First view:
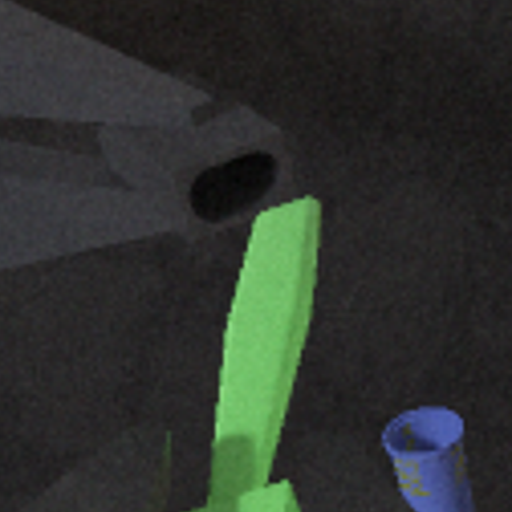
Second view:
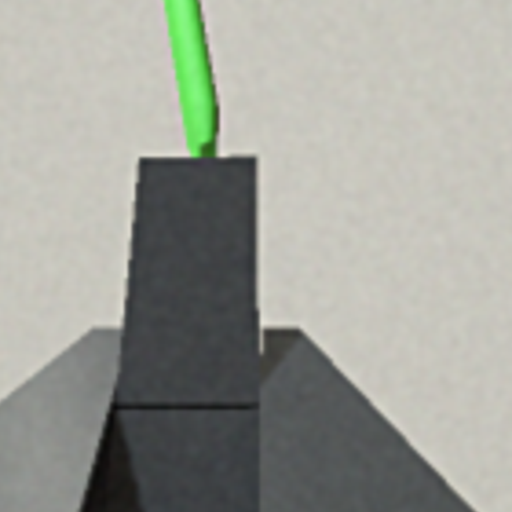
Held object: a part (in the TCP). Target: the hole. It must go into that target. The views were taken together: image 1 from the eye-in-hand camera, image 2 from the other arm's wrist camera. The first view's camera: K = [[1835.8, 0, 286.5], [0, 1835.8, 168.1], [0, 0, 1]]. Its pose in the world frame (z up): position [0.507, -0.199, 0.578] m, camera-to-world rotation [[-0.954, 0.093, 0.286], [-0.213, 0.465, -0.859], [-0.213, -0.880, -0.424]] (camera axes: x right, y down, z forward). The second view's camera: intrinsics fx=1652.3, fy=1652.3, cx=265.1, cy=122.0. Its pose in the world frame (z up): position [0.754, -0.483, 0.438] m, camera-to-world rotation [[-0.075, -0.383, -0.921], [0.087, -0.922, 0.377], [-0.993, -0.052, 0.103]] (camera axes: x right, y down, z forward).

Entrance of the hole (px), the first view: [236, 187]
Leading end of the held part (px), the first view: [289, 210]
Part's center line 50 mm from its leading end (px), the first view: [272, 303]
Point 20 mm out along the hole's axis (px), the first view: [279, 221]
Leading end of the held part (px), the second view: [207, 156]
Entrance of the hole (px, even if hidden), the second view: [199, 225]
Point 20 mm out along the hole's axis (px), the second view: [204, 118]
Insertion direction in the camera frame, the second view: [0.01, 0.56, -0.83]
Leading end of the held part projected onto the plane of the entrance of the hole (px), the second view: [204, 245]
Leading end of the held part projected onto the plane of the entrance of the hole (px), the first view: [254, 183]
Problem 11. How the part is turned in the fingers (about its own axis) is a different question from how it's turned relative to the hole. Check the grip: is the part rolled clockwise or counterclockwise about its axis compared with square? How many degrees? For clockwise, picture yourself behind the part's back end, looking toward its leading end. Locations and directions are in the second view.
Counterclockwise, 21 deg
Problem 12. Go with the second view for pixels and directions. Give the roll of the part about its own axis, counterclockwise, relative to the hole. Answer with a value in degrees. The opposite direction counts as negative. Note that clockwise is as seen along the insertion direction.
2
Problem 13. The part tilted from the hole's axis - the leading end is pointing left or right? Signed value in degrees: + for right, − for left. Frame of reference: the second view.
10
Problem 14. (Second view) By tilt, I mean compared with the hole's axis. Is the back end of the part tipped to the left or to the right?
left
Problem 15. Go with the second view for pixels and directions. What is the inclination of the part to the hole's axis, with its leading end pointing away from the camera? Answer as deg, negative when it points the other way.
19
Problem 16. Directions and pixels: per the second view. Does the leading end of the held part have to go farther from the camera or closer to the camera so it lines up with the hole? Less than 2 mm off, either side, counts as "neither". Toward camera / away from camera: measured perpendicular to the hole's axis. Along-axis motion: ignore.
Closer
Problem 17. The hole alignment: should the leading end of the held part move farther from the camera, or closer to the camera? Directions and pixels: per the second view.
Closer
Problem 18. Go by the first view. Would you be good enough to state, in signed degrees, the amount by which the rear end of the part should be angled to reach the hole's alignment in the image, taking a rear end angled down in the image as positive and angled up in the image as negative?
+3°
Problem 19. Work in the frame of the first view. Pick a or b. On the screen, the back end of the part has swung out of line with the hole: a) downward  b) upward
b
